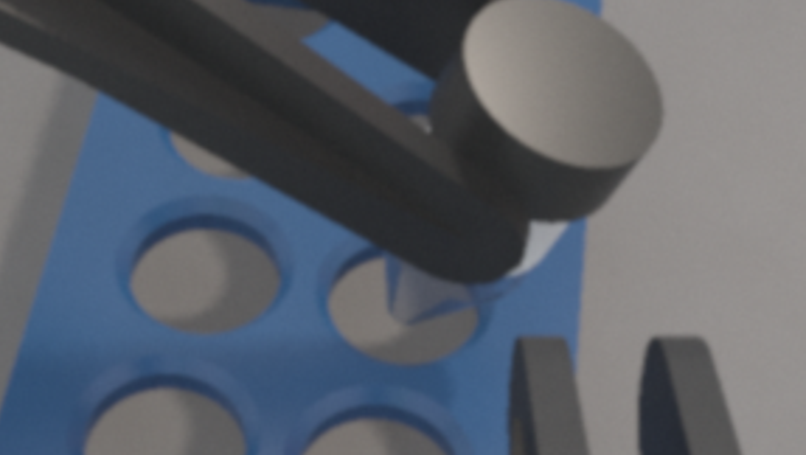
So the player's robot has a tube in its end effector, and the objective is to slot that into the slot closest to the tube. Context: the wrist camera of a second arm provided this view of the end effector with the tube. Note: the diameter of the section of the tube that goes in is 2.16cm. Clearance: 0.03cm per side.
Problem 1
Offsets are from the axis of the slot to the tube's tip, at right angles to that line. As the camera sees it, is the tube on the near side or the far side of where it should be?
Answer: the near side
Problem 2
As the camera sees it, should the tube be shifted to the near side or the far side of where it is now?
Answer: the far side
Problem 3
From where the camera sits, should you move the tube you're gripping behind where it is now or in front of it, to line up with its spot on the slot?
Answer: Behind
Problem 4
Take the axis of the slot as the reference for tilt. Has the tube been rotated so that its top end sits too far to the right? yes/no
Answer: yes
